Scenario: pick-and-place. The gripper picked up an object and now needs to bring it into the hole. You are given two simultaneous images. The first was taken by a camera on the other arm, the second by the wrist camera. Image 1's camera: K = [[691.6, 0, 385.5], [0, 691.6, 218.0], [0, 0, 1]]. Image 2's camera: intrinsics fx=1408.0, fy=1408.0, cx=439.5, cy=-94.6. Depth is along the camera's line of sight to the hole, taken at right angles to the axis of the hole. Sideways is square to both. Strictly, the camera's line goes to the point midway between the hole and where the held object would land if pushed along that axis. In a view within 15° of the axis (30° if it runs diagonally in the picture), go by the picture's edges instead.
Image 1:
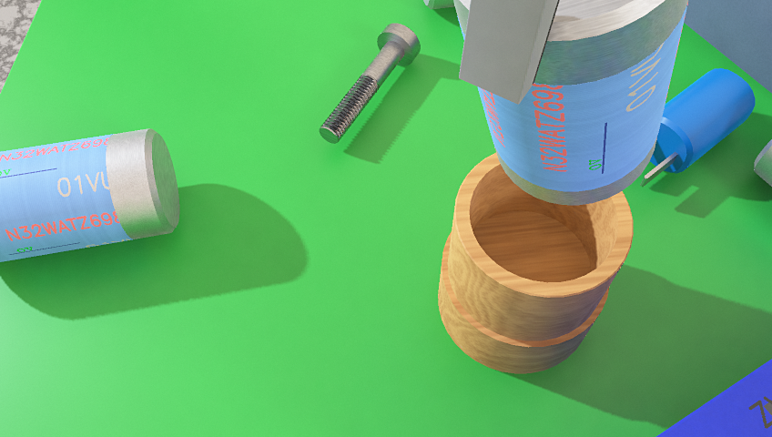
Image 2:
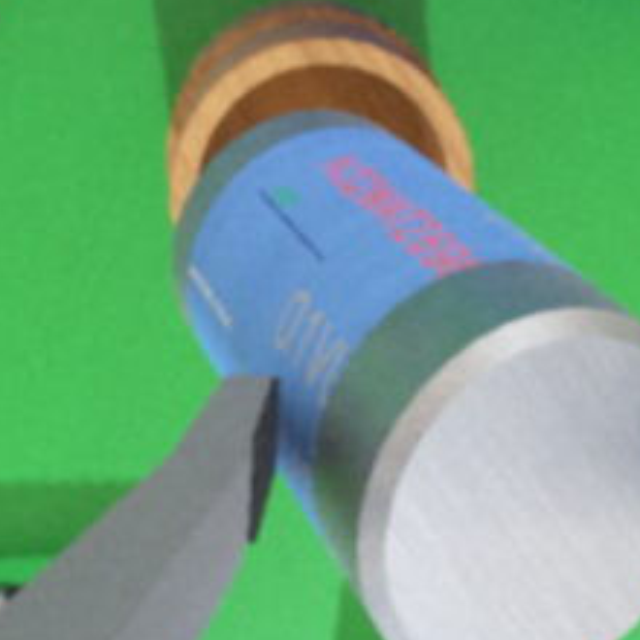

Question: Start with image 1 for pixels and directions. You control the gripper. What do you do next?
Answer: Swing the object's back end 9° to the right and 16° away from the viewer, pivoting on its leading end. Shift the object 5 mm toward the viewer. Then slide it straight in.
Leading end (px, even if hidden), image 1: [573, 134]
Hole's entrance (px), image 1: [543, 215]
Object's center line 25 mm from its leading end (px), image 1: [571, 87]
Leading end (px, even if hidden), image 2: [301, 237]
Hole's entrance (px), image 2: [324, 189]
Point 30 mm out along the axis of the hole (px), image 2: [336, 231]
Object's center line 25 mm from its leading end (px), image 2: [362, 303]
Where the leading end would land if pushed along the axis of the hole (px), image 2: [292, 191]
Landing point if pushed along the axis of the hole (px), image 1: [549, 201]
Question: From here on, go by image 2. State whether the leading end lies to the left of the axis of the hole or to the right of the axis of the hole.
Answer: Left
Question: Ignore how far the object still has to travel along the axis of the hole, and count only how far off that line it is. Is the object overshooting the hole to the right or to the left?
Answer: left
